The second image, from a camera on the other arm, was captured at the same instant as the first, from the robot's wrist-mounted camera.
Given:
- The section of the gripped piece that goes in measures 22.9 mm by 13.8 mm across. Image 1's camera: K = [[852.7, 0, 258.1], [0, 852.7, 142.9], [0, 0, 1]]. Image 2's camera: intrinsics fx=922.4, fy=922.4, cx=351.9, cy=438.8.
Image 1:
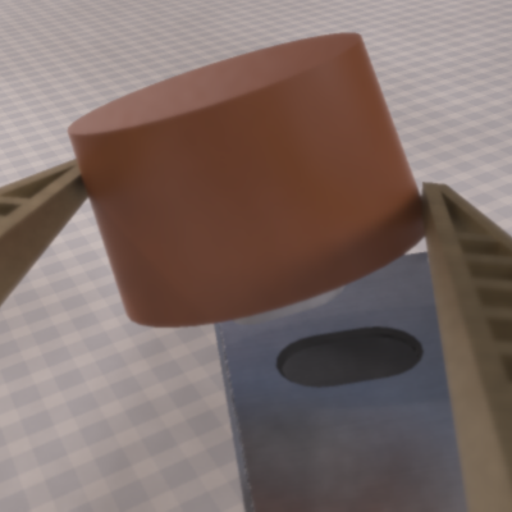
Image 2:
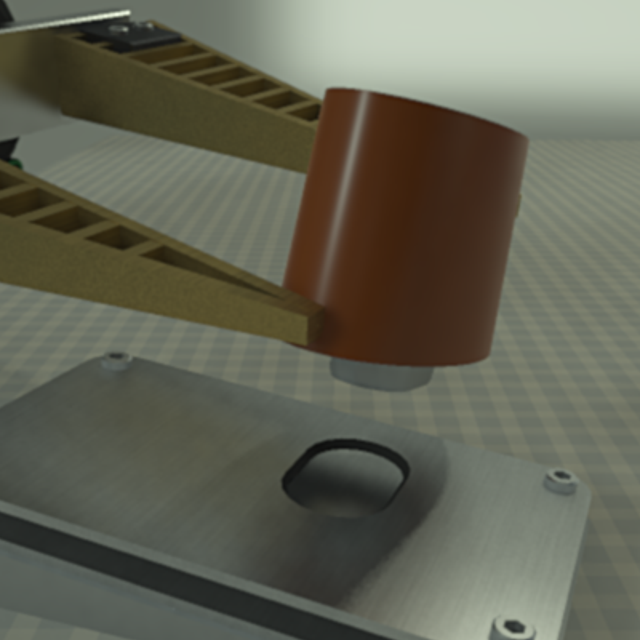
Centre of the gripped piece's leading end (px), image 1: (286, 296)
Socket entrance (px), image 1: (349, 355)
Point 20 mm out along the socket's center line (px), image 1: (340, 255)
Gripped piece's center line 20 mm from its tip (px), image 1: (252, 197)
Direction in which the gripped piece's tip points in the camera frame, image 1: [0.30, 0.90, 0.30]
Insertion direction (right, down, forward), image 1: [0.10, 0.95, 0.29]
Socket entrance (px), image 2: (347, 474)
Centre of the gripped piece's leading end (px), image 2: (380, 378)
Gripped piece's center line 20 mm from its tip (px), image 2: (405, 257)
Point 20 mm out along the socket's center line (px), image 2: (363, 361)
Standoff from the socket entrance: 14 mm
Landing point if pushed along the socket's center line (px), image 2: (369, 450)
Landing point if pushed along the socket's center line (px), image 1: (293, 363)
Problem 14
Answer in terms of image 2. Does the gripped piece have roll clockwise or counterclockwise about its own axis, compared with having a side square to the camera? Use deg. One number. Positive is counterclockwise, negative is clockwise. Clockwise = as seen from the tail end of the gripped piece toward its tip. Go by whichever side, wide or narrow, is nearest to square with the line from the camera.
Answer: -21
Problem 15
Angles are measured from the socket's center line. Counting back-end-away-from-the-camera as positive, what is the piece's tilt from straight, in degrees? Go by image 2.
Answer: 11 degrees
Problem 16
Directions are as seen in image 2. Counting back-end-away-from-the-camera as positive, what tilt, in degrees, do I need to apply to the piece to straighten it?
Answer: -11 degrees
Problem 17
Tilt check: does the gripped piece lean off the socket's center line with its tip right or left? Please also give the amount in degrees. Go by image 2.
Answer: 3° left
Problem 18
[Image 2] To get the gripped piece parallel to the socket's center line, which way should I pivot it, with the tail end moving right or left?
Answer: Left
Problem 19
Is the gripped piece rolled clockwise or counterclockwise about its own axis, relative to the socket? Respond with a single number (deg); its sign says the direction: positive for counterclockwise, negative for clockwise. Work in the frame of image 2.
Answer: -7
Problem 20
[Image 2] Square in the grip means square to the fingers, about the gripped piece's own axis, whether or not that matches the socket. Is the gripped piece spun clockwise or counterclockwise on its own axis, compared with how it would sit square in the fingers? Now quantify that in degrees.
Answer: 8° counterclockwise
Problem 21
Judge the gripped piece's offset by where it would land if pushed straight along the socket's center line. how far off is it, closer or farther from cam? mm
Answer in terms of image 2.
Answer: farther, 10 mm
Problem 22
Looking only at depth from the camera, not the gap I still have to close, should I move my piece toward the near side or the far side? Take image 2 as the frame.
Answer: Toward the near side.
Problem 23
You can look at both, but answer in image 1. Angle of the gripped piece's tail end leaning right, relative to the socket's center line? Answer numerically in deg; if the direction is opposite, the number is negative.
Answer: -12
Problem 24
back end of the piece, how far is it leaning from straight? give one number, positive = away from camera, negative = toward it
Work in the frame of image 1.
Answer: -2°
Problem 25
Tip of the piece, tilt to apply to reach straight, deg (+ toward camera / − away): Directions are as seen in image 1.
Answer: 2°
